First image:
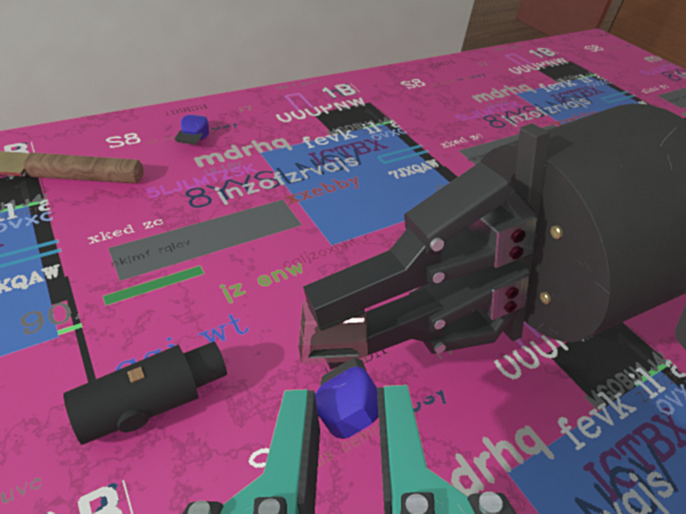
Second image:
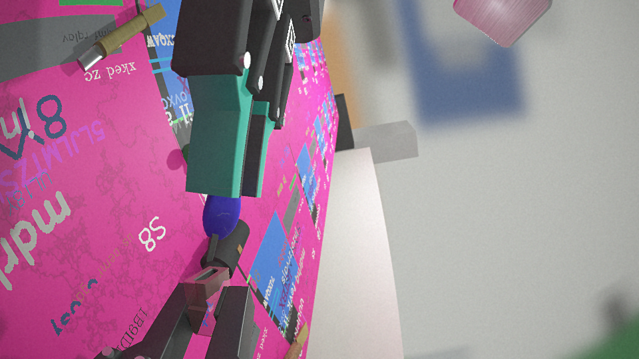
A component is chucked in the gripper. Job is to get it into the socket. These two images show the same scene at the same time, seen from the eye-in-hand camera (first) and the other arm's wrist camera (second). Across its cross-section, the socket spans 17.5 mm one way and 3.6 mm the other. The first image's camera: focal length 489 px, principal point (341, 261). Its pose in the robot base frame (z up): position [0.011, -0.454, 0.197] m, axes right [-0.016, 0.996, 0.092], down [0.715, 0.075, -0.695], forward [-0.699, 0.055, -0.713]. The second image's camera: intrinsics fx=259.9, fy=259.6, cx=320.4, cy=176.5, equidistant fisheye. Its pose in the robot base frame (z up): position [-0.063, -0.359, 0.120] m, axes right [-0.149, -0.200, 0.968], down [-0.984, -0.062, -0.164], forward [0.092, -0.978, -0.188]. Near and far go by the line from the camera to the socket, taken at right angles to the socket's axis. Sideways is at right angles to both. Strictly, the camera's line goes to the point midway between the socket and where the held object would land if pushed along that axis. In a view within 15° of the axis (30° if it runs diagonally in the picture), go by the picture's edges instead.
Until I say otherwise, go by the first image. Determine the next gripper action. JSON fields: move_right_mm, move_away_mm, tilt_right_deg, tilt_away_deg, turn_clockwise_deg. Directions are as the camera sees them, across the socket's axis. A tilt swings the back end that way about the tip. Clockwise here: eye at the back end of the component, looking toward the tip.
{"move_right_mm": -2.1, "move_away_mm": 3.6, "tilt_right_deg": -7, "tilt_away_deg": 24, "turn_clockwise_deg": 24}
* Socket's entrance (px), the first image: (333, 353)
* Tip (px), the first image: (339, 369)
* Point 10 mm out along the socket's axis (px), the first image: (333, 375)
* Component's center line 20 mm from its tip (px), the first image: (348, 401)
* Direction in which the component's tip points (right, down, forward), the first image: [-0.13, -0.26, 0.96]
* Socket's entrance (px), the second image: (207, 274)
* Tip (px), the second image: (210, 252)
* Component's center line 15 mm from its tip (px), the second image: (218, 218)
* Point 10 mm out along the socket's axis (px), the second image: (205, 250)
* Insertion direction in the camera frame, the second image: [0.03, 1.00, -0.07]
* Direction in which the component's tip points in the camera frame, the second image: [-0.35, 0.93, 0.11]
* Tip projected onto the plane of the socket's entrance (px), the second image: (212, 276)
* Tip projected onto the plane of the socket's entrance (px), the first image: (339, 346)
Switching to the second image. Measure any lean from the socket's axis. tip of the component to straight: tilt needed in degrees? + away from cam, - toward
-19.6°
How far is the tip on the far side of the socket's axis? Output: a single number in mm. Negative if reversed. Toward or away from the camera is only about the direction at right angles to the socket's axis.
-3.7
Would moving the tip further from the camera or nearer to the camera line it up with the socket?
Further
